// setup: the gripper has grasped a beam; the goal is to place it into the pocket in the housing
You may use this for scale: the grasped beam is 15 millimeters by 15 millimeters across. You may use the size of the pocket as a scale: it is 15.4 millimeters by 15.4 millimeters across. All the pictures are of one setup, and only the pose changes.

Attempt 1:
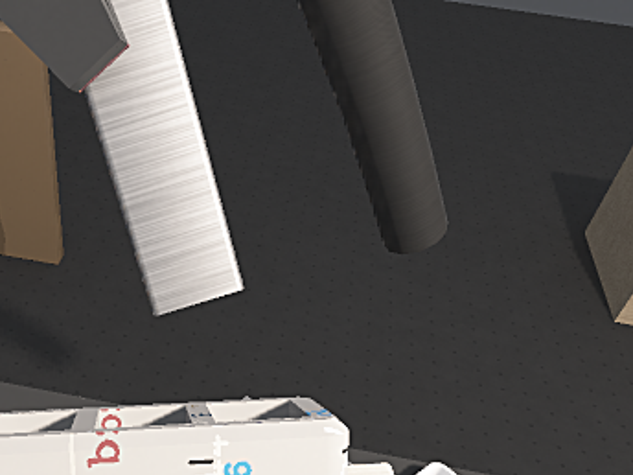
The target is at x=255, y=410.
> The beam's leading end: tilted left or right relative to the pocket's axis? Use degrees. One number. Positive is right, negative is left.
14

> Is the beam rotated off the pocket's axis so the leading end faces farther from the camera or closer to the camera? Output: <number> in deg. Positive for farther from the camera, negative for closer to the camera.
5

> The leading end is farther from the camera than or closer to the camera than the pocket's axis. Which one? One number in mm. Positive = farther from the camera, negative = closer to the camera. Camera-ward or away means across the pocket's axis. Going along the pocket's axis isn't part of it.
2

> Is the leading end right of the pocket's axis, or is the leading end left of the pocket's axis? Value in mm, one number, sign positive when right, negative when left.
-10

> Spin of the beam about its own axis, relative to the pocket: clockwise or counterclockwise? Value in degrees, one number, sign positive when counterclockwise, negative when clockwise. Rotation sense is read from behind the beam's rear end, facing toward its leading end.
-1
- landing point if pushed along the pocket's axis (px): x=199, y=408

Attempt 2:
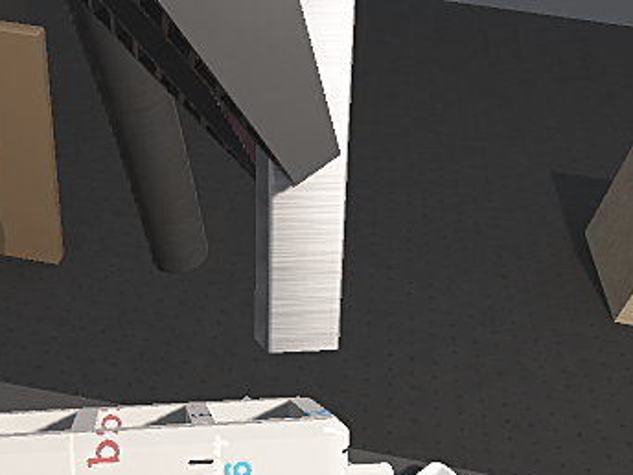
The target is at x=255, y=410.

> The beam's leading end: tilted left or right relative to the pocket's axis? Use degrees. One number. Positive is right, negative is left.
-1

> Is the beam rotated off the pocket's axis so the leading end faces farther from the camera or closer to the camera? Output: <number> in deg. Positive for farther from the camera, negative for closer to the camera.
7

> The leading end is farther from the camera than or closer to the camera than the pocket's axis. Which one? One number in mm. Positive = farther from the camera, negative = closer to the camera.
33

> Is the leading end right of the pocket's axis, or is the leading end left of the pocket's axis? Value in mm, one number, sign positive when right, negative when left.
8

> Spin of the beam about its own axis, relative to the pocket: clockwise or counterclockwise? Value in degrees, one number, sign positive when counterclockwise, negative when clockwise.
0
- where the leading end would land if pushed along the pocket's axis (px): x=295, y=378

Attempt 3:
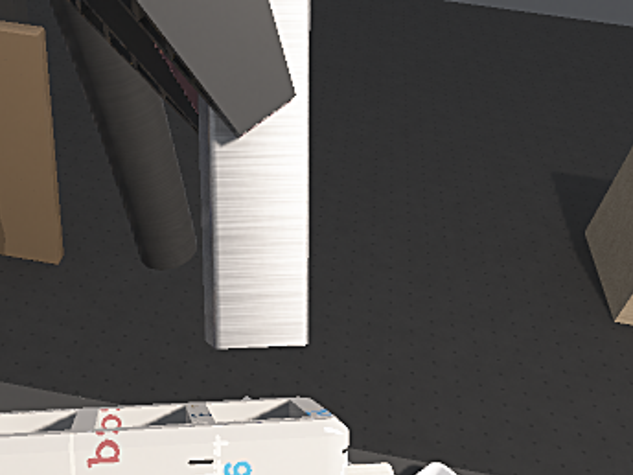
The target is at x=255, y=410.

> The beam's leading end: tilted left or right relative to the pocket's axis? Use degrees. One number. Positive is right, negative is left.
0

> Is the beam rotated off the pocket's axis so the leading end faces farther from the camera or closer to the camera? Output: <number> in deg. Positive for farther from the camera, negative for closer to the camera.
0

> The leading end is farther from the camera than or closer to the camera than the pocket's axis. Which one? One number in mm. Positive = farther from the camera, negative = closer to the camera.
0

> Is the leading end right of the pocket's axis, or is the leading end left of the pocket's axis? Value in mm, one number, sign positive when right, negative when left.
0

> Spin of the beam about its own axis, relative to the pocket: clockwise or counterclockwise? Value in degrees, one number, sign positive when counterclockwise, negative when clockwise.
0
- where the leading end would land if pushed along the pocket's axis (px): x=255, y=410

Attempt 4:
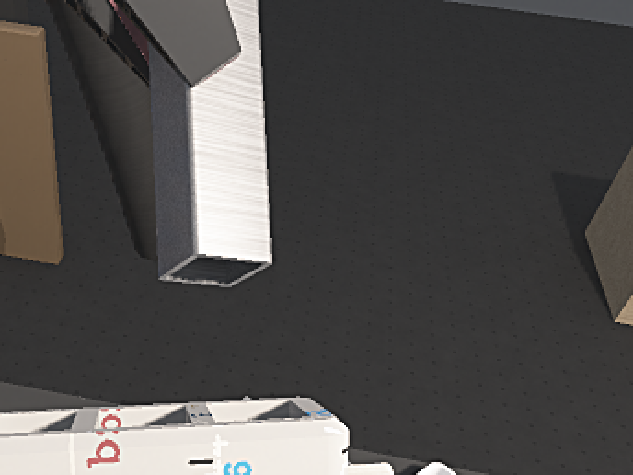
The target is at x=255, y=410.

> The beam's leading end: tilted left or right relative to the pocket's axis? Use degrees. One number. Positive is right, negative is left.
2

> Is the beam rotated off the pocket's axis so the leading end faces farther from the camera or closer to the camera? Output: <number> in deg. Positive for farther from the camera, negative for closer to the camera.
-17

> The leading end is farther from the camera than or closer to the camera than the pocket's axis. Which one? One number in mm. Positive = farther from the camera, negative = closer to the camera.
7

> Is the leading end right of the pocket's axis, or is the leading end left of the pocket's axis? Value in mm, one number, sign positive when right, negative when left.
-7

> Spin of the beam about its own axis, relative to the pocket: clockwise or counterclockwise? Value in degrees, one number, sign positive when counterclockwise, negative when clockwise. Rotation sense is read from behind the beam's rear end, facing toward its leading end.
23
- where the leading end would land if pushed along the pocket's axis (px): x=217, y=403
